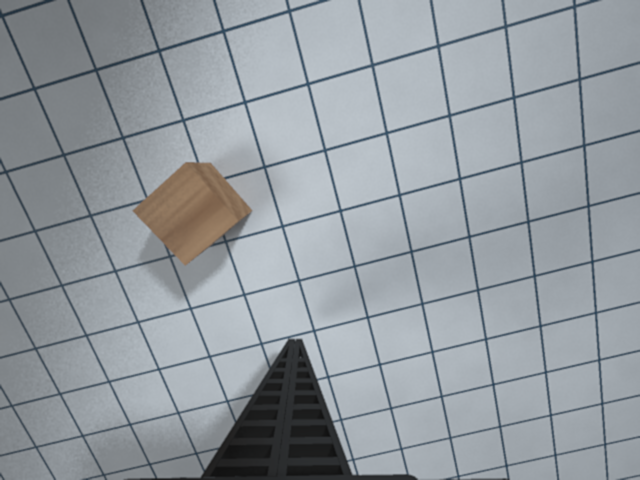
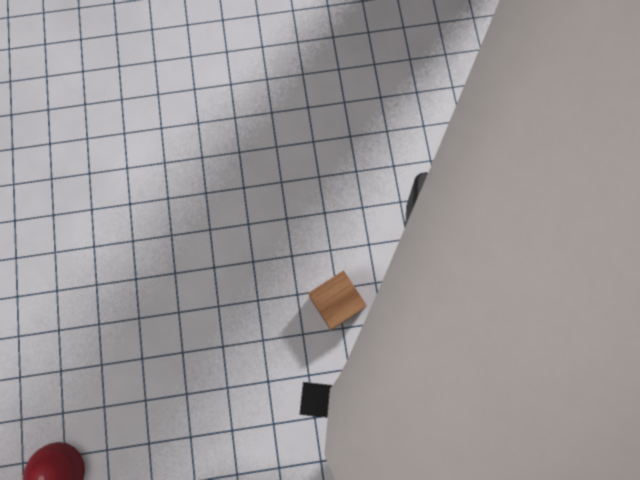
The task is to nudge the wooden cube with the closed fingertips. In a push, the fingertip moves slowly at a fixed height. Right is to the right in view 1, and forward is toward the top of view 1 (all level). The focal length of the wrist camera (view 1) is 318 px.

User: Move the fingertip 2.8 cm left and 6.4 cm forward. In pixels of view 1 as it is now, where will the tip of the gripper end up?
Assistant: (217, 191)

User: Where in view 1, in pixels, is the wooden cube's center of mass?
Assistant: (198, 210)

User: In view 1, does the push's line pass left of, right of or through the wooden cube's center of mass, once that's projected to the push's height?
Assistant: Right of it

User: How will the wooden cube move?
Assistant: It slides, and turns counterclockwise by about 45° (seen from above).

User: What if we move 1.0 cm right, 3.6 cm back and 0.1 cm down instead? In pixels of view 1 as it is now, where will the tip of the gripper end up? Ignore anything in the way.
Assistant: (319, 415)

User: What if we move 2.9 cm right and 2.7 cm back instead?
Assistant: (361, 398)

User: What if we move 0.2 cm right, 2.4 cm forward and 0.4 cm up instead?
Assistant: (298, 293)
